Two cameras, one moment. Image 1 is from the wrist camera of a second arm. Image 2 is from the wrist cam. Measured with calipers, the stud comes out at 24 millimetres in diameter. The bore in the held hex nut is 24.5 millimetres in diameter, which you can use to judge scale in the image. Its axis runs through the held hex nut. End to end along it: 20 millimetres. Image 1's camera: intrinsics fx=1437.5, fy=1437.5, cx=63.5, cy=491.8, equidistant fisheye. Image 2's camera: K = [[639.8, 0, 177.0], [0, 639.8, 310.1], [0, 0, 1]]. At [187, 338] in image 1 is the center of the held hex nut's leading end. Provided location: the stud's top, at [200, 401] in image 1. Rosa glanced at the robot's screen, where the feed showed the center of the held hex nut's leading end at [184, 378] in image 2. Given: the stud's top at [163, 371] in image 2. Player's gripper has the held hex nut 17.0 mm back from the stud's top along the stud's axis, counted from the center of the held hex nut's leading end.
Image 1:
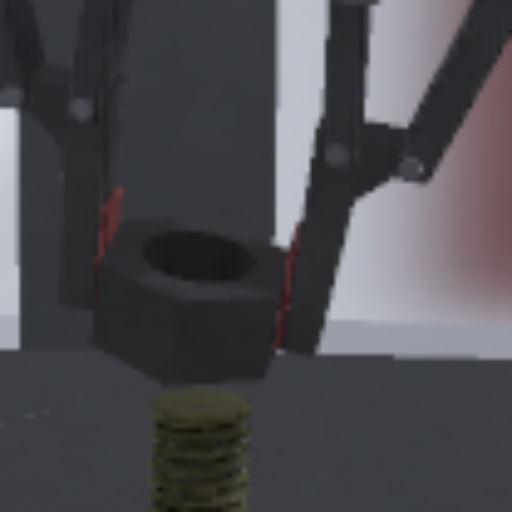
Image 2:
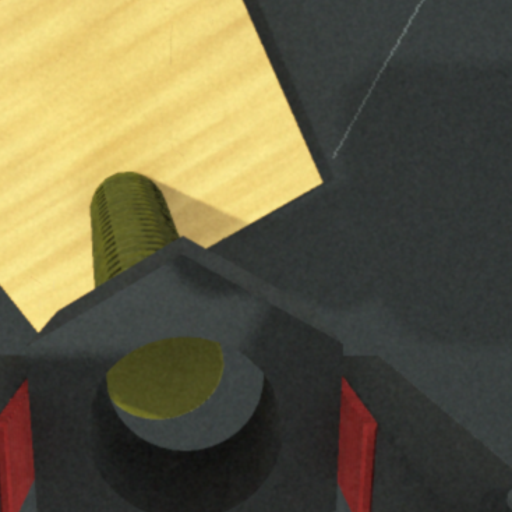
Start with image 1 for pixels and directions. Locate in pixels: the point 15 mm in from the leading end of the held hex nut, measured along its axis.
[195, 278]

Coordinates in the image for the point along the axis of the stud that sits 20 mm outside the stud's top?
[201, 316]

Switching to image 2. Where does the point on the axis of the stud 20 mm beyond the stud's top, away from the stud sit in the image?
[178, 441]

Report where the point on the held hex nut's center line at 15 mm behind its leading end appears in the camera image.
[184, 414]

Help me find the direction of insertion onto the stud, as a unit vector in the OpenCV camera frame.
[-0.14, -0.47, 0.87]

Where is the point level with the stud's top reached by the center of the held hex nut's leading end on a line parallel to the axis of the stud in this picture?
[170, 324]

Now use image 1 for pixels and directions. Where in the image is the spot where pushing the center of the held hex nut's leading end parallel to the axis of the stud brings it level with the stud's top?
[186, 412]

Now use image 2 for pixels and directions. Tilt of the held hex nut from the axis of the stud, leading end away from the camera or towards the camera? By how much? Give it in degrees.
17° away

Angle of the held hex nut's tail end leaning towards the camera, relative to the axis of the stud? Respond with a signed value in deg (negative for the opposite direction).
+17

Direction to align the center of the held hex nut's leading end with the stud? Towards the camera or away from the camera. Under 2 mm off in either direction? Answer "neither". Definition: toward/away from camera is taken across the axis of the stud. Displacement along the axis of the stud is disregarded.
away

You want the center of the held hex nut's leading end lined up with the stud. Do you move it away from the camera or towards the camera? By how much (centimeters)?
0.95 cm away

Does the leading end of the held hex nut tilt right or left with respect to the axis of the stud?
right
